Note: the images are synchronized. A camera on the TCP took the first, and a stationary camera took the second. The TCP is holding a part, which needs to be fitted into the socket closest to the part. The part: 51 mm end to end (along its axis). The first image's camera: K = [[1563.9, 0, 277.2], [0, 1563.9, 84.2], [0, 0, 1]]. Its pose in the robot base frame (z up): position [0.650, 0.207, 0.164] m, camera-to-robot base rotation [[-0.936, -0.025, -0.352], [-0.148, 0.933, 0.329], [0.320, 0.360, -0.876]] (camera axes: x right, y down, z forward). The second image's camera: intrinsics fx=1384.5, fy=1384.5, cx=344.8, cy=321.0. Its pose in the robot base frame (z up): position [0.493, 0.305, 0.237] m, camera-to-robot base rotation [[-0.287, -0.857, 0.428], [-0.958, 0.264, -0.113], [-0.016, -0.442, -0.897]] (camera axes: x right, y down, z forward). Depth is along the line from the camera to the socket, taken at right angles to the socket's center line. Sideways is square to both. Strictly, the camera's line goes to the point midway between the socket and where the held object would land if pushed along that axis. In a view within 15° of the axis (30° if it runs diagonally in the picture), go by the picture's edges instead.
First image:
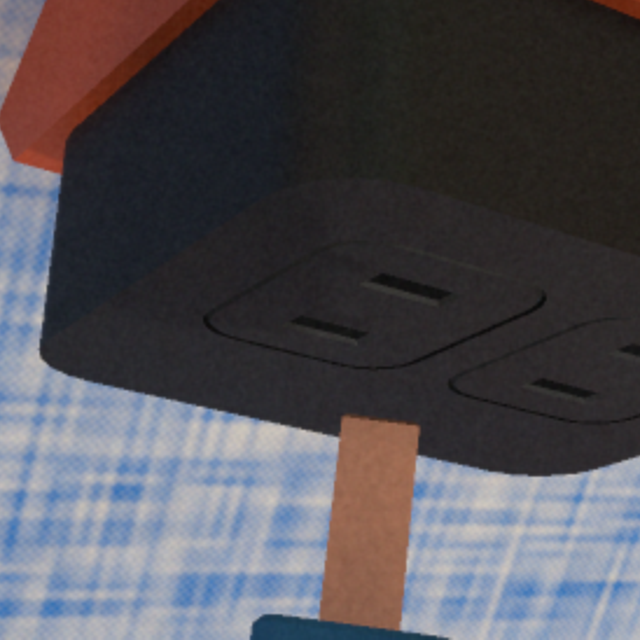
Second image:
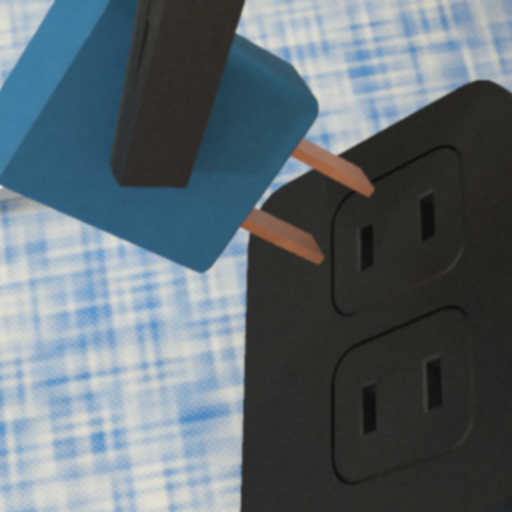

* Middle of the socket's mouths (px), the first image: (369, 311)
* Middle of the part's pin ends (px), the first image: (378, 439)
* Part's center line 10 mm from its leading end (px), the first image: (366, 558)
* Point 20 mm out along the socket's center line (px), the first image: (363, 542)
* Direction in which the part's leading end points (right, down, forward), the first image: [0.13, -0.88, 0.45]
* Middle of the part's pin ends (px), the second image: (341, 217)
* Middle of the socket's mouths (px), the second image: (394, 231)
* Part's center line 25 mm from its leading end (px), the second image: (204, 148)
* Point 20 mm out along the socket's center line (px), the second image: (300, 182)
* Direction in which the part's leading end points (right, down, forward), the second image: [0.75, 0.34, 0.57]
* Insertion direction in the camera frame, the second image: [0.70, 0.31, 0.64]
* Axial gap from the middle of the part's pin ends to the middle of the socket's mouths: 11 mm
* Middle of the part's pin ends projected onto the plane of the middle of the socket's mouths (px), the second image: (391, 242)
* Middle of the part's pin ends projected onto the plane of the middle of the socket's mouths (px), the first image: (381, 318)

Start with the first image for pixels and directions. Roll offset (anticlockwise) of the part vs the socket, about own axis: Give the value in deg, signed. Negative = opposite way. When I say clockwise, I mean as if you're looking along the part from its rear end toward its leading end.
32.4

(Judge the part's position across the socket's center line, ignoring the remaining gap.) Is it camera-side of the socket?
No.

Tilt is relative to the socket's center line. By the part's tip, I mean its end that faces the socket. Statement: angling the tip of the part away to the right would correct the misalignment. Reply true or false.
false

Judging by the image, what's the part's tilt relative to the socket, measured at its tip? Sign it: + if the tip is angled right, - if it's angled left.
4.9°

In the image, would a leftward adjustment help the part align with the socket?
Yes
